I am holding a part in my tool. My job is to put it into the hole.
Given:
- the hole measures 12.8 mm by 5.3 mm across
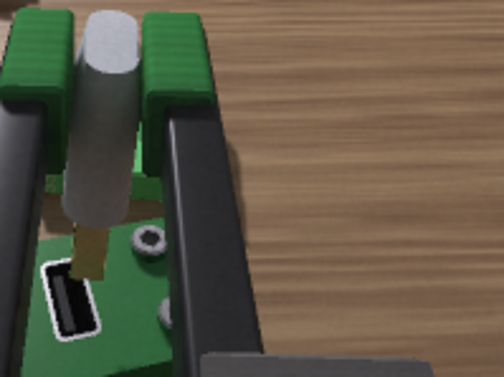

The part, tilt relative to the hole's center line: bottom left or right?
Left
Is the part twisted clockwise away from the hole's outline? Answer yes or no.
Yes
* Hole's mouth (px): [69, 297]
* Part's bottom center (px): [88, 245]
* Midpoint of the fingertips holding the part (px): [107, 48]
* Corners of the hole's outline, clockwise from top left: [43, 266], [77, 259], [98, 330], [60, 339]
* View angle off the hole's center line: 42 deg
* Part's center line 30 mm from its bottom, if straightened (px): [90, 62]
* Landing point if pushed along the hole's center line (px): [87, 296]
